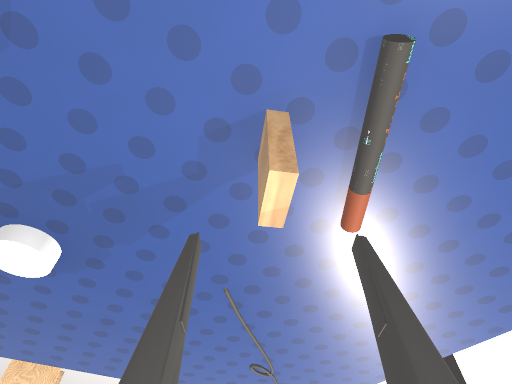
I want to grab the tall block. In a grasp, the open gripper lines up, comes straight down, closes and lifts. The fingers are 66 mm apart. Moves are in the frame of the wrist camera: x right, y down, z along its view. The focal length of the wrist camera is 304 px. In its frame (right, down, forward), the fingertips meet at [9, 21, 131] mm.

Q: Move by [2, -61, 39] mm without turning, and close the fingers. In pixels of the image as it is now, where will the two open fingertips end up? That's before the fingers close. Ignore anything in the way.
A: [216, 119] and [334, 121]

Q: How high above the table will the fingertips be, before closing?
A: 23 mm

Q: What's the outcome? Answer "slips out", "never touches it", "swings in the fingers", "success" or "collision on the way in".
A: success
